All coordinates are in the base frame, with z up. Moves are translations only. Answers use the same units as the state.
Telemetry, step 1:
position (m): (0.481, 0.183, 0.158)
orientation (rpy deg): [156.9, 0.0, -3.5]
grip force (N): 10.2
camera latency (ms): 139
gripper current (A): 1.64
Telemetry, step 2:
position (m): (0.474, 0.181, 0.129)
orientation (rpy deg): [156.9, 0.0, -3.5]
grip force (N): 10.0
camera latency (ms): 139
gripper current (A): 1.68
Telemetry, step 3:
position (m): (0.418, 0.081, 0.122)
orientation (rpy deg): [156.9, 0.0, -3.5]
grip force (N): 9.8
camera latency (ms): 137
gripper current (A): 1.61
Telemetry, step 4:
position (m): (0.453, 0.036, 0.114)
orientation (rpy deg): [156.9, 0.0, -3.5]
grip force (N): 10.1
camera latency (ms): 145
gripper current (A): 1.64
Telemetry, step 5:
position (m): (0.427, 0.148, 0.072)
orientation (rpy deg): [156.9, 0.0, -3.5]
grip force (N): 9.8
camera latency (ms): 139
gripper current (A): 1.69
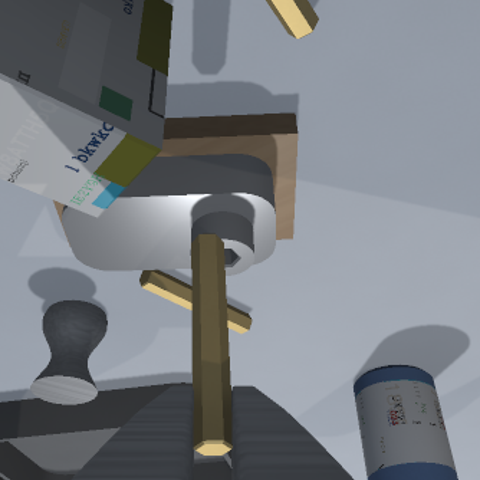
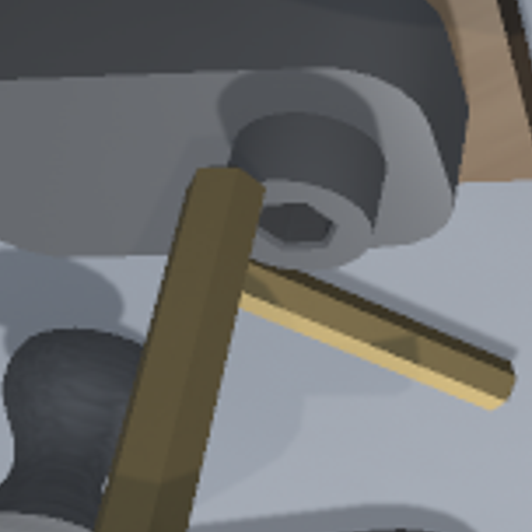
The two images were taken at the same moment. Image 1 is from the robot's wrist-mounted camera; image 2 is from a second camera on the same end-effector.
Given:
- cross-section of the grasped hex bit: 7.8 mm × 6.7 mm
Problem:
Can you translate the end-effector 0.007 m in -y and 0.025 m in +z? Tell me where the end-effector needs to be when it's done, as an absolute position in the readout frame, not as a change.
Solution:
(0.427, 0.141, 0.097)
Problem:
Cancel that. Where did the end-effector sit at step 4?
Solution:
(0.453, 0.036, 0.114)
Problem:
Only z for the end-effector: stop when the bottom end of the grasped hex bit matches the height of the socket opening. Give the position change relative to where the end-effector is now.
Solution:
(0.000, 0.000, -0.003)
